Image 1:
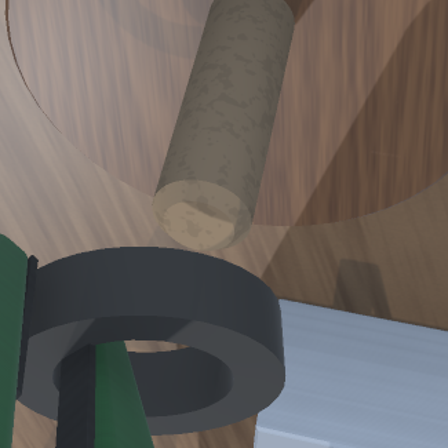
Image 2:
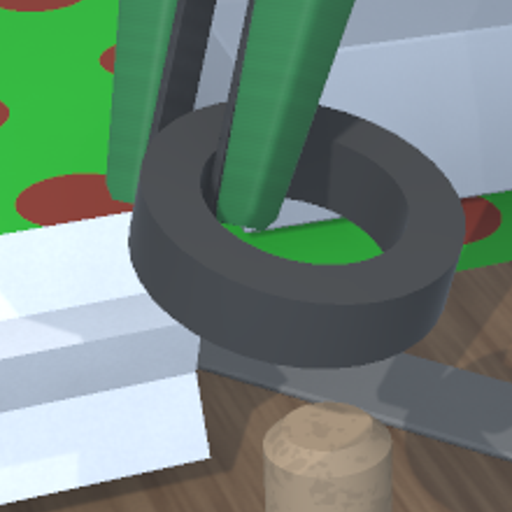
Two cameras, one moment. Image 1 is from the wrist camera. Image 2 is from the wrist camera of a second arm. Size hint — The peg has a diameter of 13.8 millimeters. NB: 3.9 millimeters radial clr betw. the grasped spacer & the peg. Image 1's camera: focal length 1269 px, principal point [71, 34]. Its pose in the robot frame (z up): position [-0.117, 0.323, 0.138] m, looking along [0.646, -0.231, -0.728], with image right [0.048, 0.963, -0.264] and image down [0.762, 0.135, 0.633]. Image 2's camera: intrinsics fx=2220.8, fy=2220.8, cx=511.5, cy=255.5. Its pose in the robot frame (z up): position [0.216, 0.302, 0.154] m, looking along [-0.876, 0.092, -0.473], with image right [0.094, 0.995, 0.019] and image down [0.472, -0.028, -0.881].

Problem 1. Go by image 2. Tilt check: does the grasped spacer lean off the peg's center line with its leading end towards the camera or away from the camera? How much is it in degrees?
Away, 11°

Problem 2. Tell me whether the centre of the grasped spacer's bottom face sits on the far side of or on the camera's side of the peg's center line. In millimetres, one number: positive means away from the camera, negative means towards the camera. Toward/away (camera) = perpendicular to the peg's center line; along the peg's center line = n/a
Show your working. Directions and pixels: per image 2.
Image 2: leading end at [289, 261], peg at [327, 426]
Image 1: leading end at [143, 313], peg at [198, 226]
Let g be the gap along the axis, d the offset away from image 2's camera, and s the offset to the right in image 2
s ≈ -3.5 mm
In image 2 it looks 17.2 mm out along the axis: 0.84 g + 0.54 d = 17.2
In image 1 it looks 12.1 mm out along the axis: 0.76 g - 0.64 d - 0.1 s = 12.1
Solving: g = 18.3 mm, d = 3.4 mm
=> 3.4

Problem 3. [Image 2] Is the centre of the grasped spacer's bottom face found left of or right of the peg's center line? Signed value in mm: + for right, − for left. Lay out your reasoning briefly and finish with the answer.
Leading end at [289, 261], peg at [327, 426]
Gap along the axis ≈ 18.3 mm
Pushed straight on, it lands at [294, 410]
Its miss has a component of 32.3 px left
Scale that way ≈ 9.34 px/mm
Offset = 32.3 / 9.34 = 3.5 mm
=> -3.5
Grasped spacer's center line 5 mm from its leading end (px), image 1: [142, 351]
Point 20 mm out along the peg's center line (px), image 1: [167, 346]
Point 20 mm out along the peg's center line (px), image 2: [323, 261]
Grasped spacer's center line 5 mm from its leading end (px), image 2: [298, 224]
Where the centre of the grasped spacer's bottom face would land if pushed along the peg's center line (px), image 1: [173, 205]

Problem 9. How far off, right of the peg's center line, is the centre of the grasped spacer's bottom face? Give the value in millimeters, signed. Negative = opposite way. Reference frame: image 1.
-4.0

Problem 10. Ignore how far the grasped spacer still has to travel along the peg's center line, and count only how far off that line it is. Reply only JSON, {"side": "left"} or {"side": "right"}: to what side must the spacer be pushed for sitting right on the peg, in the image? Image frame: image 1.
{"side": "right"}
